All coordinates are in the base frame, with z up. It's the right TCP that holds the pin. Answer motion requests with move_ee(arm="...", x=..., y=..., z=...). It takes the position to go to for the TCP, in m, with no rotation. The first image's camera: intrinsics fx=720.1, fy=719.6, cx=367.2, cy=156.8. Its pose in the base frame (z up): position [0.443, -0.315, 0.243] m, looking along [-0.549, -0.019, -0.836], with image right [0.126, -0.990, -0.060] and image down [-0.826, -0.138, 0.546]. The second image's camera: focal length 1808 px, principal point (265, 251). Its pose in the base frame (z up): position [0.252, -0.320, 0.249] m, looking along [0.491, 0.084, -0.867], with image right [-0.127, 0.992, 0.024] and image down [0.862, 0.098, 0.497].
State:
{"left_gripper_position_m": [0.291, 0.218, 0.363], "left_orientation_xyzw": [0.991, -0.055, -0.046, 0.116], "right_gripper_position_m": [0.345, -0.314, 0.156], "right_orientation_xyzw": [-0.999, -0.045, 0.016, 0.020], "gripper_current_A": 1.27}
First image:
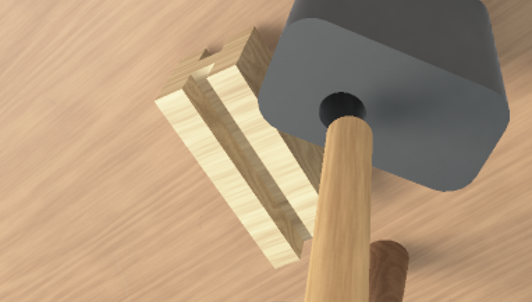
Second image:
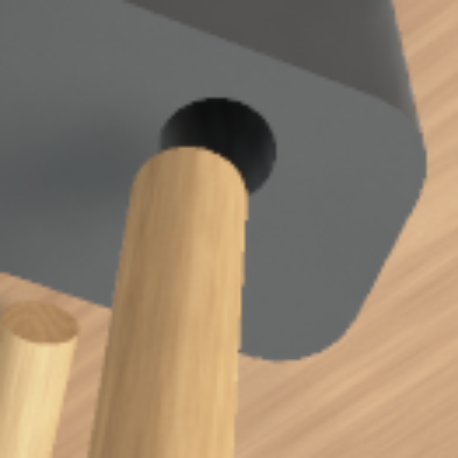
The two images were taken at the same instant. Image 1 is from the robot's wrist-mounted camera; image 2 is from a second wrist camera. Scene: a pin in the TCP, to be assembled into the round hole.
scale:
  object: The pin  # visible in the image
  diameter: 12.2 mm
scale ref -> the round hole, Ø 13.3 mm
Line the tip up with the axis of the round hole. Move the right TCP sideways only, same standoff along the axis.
move_ee(arm="right", x=0.345, y=-0.311, z=0.156)
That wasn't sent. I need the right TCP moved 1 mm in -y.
move_ee(arm="right", x=0.345, y=-0.315, z=0.156)
